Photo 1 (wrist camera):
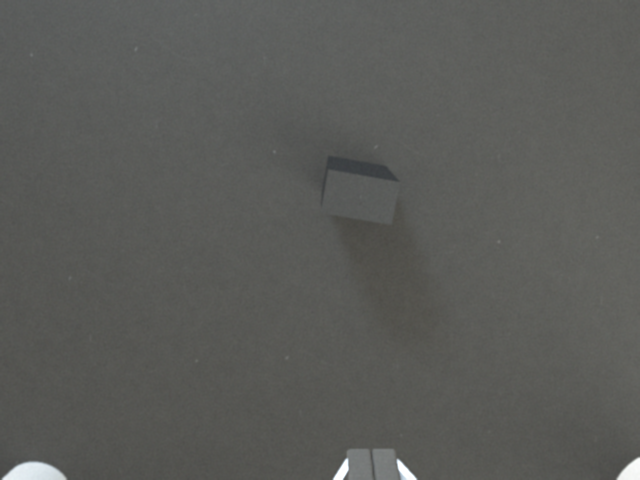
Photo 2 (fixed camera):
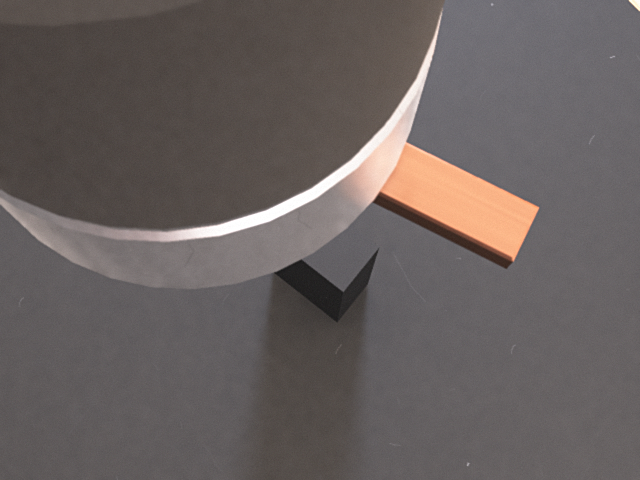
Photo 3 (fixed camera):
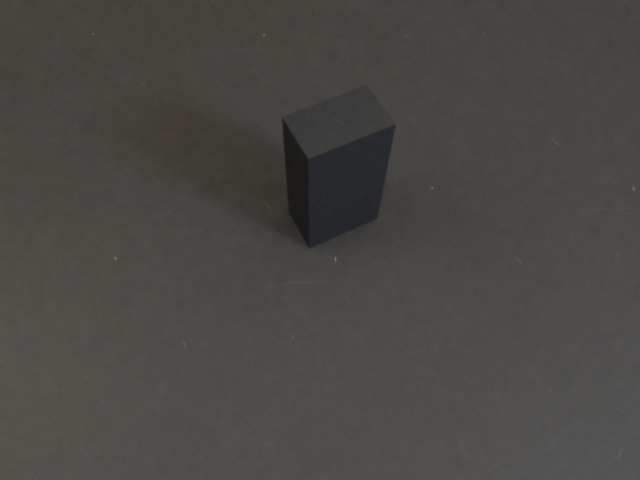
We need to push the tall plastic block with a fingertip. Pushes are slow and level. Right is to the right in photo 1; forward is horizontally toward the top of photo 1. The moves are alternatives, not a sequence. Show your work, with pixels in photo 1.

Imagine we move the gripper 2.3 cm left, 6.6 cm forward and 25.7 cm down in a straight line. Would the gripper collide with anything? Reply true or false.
Path of the gripper's tip: (370, 470) to (310, 143)
Height above the table: 24.3 cm to -1.4 cm
After 17.6 cm, a finger hits the tall plastic block at (330, 184).
Answer: true

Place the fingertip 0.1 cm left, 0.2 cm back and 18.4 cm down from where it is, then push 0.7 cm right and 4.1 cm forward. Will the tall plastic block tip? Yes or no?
Center of mass: (356, 186)
Path: (345, 266) to (358, 200)
The push is 5.9 cm up, and the edge of the base is 1.2 cm past the center of mass.
Tipping takes table friction over about 0.2, and most tables have more.
Answer: Yes
